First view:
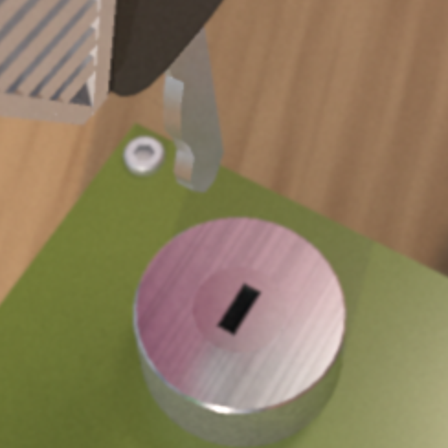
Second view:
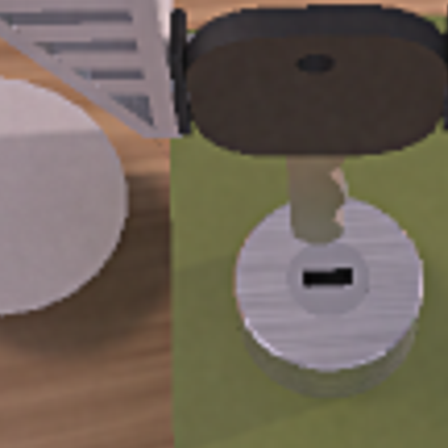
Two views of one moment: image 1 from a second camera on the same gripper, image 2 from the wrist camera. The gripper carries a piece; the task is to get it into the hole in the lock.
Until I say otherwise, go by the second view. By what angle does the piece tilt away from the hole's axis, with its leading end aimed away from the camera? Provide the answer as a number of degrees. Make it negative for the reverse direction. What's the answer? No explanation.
5

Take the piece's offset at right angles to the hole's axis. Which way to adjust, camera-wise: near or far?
Far.

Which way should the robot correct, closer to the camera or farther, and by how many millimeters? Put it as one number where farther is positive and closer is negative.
+6.4 mm

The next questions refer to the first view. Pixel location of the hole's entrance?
(239, 309)

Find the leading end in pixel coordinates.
(201, 181)

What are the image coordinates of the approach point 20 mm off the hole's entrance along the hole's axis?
(237, 243)

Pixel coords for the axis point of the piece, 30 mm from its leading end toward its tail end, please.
(175, 35)

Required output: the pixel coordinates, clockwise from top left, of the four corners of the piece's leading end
(198, 171), (214, 179), (205, 192), (188, 183)

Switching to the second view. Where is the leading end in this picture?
(319, 235)

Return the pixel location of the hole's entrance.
(328, 278)

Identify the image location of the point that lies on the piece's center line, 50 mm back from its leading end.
(316, 57)

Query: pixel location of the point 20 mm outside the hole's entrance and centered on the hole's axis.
(328, 221)

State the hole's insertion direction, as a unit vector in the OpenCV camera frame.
[0.04, 0.52, 0.86]

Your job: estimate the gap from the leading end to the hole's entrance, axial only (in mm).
28.1 mm

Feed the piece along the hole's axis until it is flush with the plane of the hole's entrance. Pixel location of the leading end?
(319, 314)

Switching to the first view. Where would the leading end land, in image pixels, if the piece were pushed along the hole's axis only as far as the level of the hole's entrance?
(208, 279)
